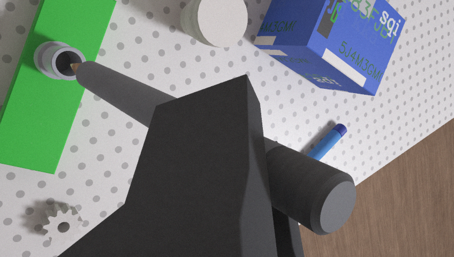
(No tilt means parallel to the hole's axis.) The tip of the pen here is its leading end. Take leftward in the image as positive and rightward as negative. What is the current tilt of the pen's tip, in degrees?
5°
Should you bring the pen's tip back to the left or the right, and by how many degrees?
The right, 5°
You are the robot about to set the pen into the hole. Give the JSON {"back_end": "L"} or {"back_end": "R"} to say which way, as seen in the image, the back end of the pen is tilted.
{"back_end": "R"}
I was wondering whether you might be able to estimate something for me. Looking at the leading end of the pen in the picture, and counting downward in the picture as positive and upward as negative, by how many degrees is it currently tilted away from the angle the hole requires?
-6°
